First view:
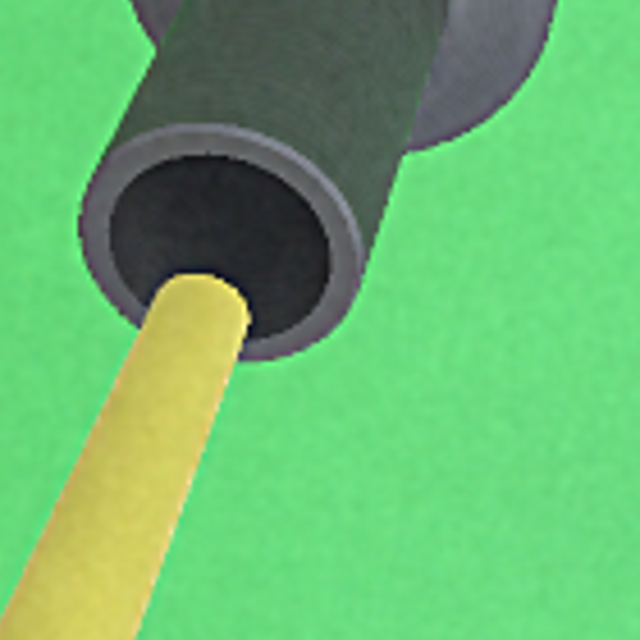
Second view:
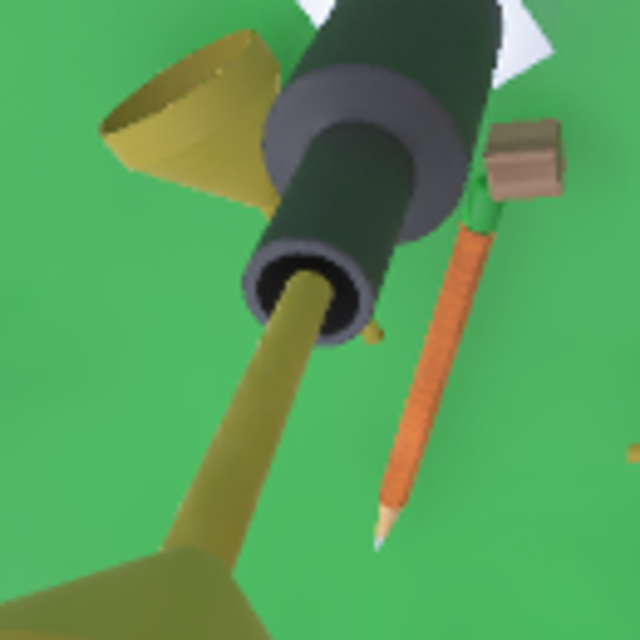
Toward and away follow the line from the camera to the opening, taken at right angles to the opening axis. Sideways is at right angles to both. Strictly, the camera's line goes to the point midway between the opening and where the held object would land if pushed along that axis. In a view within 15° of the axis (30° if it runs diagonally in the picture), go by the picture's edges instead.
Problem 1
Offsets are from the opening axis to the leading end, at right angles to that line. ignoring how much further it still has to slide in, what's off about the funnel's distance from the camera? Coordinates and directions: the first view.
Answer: it's too far

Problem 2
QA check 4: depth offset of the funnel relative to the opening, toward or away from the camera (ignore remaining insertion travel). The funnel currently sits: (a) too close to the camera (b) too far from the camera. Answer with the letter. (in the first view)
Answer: b
